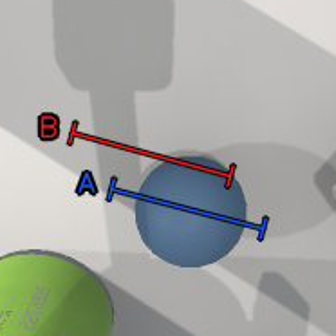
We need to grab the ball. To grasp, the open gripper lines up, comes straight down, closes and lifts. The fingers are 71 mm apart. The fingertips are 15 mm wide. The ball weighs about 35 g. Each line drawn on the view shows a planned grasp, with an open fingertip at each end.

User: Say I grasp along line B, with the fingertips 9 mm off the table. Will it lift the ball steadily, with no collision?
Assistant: No
